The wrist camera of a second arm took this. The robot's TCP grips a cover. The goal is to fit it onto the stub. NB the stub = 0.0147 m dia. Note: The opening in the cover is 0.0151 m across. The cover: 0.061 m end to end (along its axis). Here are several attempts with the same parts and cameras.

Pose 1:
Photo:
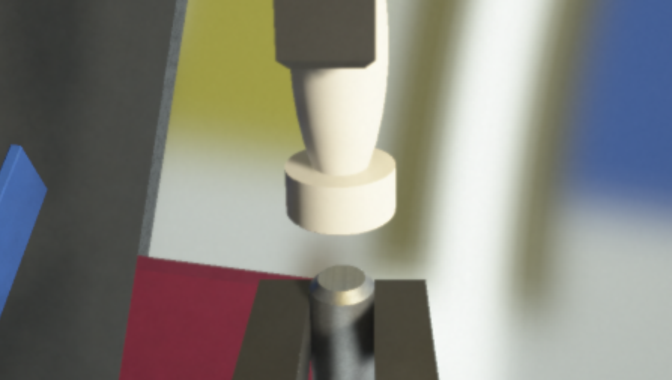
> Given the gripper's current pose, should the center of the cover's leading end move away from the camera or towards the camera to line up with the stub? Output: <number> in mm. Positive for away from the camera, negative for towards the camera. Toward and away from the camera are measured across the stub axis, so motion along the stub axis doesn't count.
0.0

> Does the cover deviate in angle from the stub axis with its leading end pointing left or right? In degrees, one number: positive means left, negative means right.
0

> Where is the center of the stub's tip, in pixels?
(341, 277)

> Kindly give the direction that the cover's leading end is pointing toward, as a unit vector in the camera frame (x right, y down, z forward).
[0.00, 0.96, 0.26]

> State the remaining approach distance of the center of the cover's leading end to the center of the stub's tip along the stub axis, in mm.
17.0 mm

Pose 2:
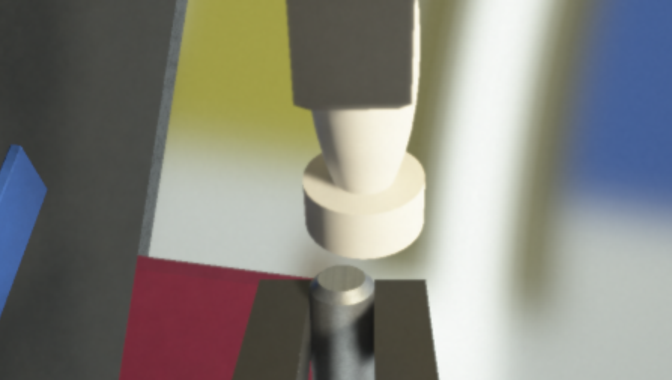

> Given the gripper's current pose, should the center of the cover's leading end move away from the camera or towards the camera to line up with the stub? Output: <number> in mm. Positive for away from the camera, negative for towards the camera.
10.6

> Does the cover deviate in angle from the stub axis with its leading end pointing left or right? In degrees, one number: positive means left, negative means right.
-1

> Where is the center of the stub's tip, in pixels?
(341, 277)

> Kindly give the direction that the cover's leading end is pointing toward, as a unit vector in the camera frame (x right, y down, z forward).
[0.01, 0.89, 0.46]

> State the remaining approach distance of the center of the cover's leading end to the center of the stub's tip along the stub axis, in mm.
20.2 mm

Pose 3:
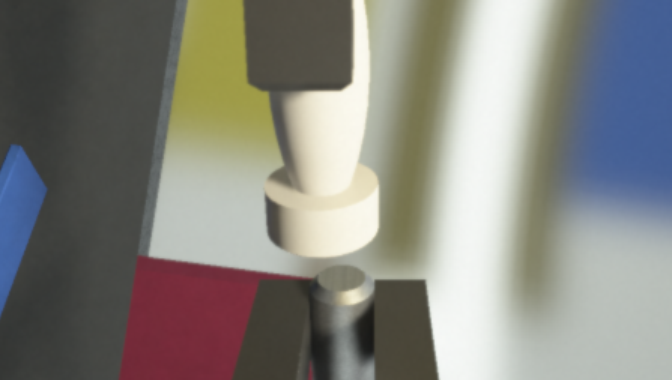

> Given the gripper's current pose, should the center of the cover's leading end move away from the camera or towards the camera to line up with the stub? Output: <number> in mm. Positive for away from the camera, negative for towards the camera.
3.4

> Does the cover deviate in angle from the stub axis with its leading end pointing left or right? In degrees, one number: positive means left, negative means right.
0

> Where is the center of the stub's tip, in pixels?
(341, 277)

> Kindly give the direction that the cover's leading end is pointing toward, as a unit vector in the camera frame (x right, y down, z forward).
[0.00, 0.95, 0.31]

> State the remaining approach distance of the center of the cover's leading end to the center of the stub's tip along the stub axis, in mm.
14.7 mm

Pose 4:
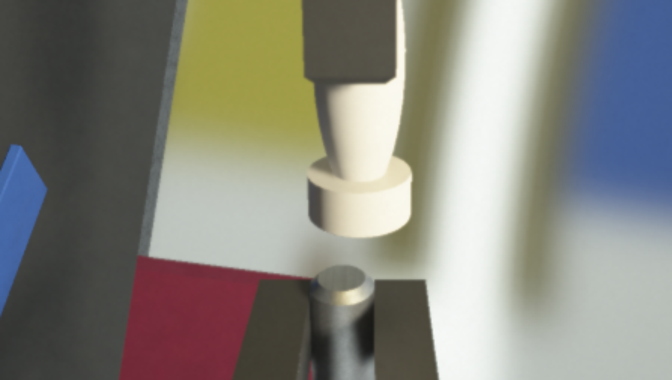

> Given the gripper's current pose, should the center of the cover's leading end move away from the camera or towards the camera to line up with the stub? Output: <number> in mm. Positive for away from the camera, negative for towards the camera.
-7.7

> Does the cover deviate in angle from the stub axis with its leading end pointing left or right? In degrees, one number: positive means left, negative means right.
0

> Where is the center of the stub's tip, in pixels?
(341, 277)

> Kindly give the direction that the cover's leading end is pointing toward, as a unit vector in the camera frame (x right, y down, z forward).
[0.00, 0.96, 0.26]

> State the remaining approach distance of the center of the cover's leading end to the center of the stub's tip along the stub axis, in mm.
12.0 mm
